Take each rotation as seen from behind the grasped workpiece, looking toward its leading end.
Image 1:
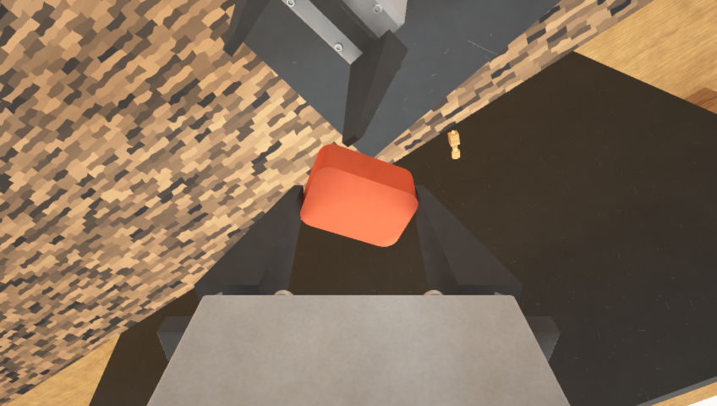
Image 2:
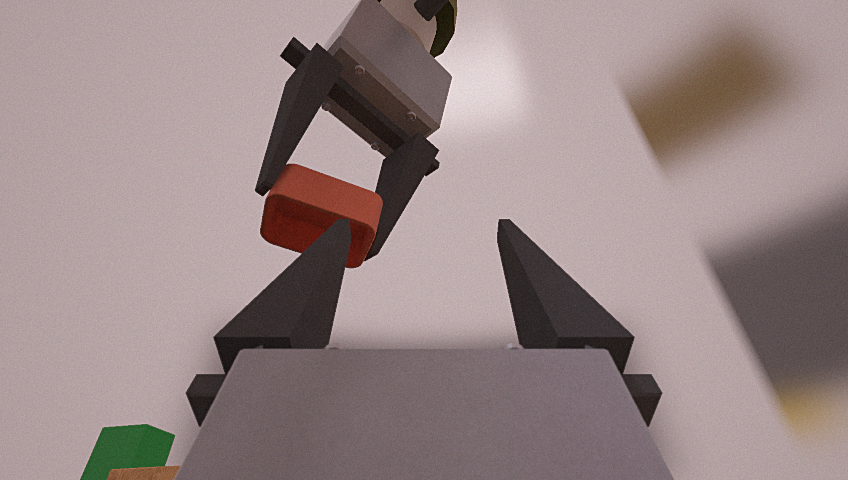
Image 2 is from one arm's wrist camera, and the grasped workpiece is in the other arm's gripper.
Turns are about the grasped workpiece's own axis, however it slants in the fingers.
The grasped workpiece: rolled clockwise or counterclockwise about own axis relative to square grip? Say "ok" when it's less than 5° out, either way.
clockwise
